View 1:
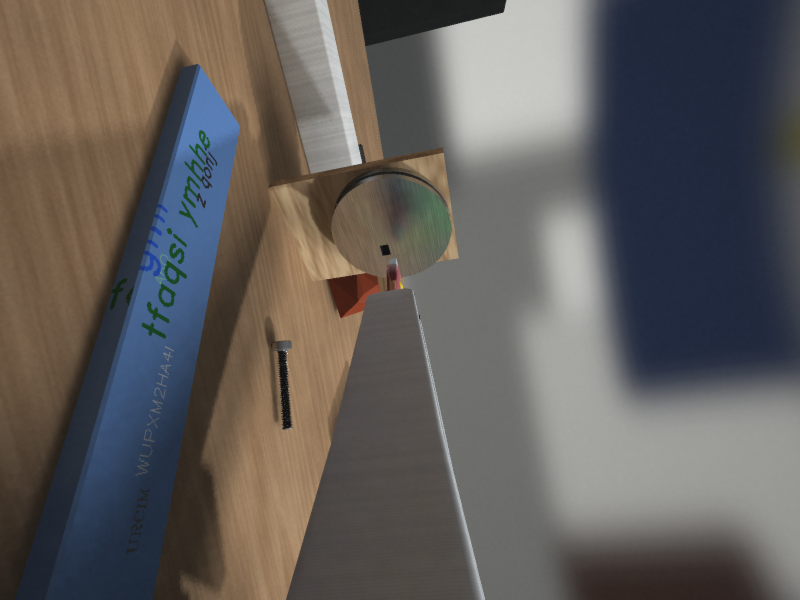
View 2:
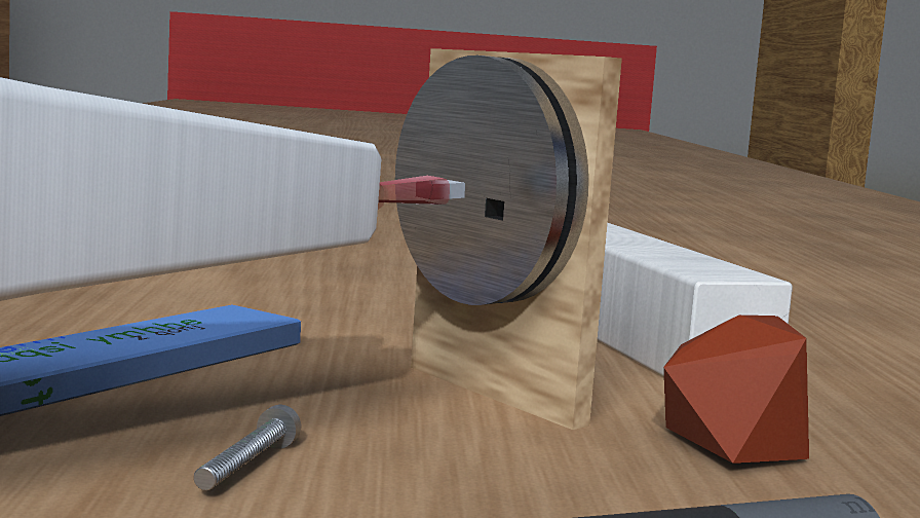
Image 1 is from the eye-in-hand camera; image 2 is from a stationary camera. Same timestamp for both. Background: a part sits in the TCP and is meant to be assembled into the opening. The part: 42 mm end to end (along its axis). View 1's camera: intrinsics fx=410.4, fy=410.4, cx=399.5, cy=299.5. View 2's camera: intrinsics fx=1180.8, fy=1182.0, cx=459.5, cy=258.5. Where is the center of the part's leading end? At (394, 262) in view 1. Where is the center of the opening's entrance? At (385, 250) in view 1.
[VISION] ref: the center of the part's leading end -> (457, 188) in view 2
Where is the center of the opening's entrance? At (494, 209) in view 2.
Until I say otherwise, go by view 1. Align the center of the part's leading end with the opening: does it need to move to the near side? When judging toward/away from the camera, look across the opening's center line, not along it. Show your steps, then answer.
View 1: leading end at (394, 262), opening at (385, 250)
View 2: leading end at (457, 188), opening at (494, 209)
Let g be the gap along the axis, d the offset away from view 1's camera, and s the offset to the right in view 1
s ≈ 4.1 mm
In view 1 it looks 5.1 mm out along the axis: 0.61 g + 0.79 d - 0.01 s = 5.1
In view 2 it looks 7.3 mm out along the axis: 0.75 g - 0.61 d - 0.26 s = 7.3
Solving: g = 10.1 mm, d = -1.3 mm
Answer: No
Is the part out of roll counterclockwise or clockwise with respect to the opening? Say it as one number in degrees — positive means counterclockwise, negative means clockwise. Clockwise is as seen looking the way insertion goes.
0
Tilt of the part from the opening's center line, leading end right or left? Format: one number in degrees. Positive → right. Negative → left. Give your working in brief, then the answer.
Leading end at (394, 262)
10 mm back along its center line: (393, 278)
If it were straight, that would be at (393, 278)
The difference has a component of 0.5 px left
At about 2.41 px/mm, that's 0.5 / 2.41 = 0.2 mm
Its tail end leans asin(0.2 / 10) = 1° that way, so its leading end points right
Answer: 1
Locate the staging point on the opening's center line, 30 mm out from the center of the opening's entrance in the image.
(382, 296)
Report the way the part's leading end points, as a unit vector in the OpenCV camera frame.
[0.03, -0.72, 0.69]
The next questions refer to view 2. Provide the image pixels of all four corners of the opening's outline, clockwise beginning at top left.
(486, 198), (504, 201), (502, 219), (484, 216)
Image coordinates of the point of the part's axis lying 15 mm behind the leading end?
(397, 191)
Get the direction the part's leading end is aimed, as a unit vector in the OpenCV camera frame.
[0.76, -0.08, 0.65]
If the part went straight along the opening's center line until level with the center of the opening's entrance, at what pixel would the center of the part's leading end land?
(495, 188)
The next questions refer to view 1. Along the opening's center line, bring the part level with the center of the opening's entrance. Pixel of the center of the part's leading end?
(394, 248)
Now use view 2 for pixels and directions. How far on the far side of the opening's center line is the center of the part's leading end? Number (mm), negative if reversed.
-0.5
